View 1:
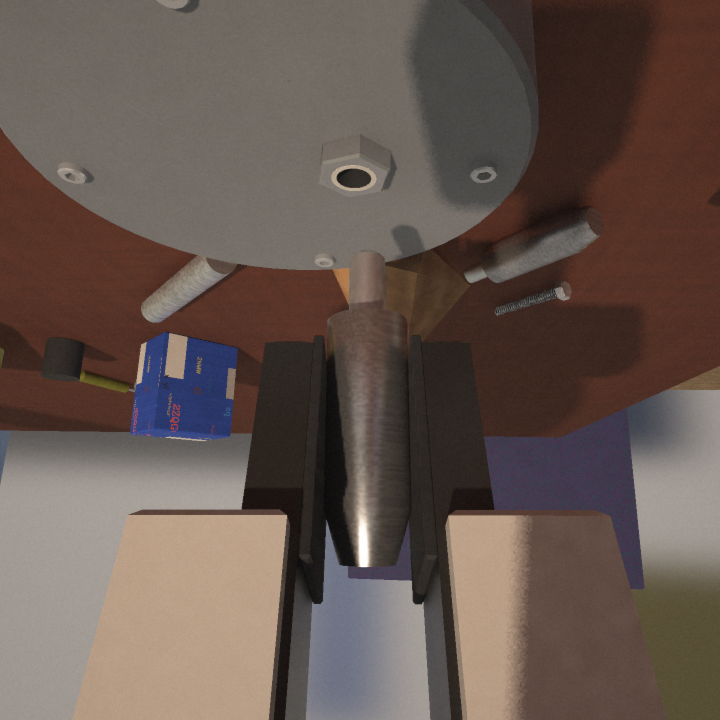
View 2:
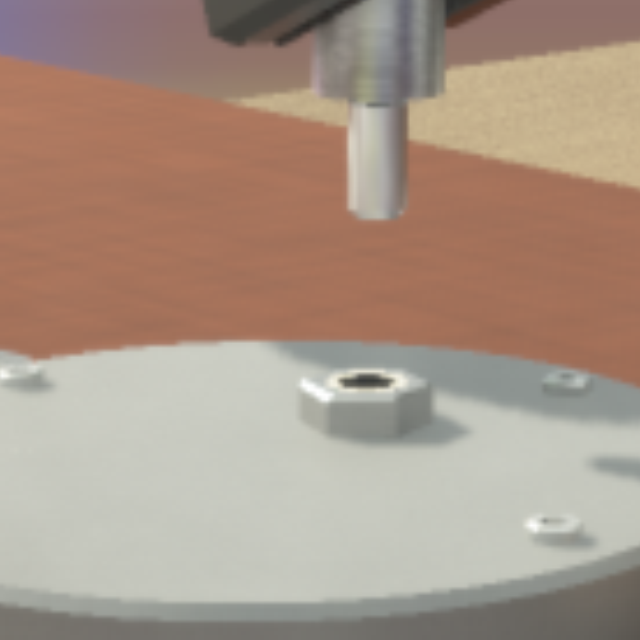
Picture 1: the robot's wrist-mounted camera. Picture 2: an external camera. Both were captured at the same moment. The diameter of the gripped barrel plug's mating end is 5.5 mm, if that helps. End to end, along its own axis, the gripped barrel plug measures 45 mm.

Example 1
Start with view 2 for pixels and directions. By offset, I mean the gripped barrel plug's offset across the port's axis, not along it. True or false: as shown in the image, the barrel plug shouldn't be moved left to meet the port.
False
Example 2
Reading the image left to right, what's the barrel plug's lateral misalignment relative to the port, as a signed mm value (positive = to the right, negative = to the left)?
+1.0 mm
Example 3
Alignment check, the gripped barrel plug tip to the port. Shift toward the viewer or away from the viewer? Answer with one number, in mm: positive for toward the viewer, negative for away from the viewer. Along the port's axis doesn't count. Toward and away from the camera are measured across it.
3.0
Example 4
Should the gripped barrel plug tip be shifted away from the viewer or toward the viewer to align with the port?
toward
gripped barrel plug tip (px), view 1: (367, 255)
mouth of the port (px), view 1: (353, 178)
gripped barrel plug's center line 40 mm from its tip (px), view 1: (367, 525)
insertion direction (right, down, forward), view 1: [0.02, -0.97, 0.25]
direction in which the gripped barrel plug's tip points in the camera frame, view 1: [0.00, -0.96, 0.27]
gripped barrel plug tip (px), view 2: (377, 216)
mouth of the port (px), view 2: (366, 382)
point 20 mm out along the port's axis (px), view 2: (367, 162)
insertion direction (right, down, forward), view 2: [0.02, 0.90, 0.44]
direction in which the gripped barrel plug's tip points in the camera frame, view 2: [0.01, 0.91, 0.41]
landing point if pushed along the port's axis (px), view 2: (377, 374)
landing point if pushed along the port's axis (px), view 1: (369, 172)
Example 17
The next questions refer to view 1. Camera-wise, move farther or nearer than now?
Farther
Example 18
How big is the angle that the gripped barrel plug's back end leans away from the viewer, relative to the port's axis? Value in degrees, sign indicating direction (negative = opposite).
-1.2
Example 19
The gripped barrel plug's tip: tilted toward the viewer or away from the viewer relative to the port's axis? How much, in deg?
away, 1.2 degrees
